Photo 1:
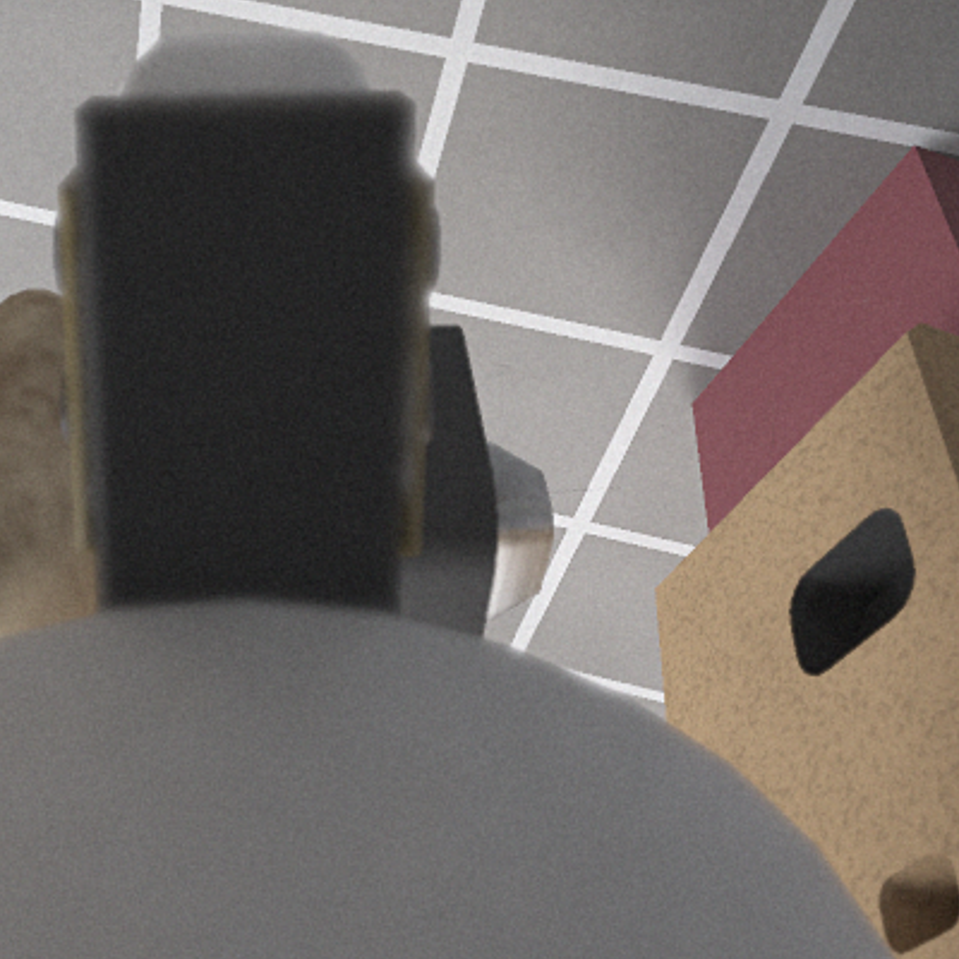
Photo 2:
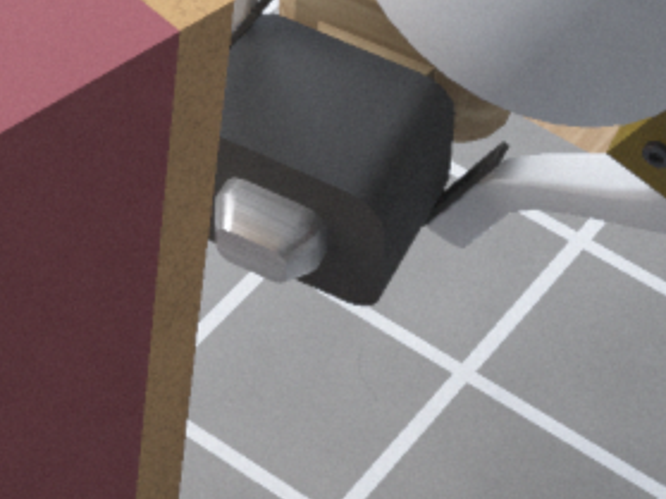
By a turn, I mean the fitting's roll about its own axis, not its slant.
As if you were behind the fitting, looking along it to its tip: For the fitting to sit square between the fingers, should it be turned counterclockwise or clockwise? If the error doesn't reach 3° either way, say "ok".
Counterclockwise

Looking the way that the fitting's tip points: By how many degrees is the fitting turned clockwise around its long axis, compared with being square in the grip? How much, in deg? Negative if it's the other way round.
+25.0
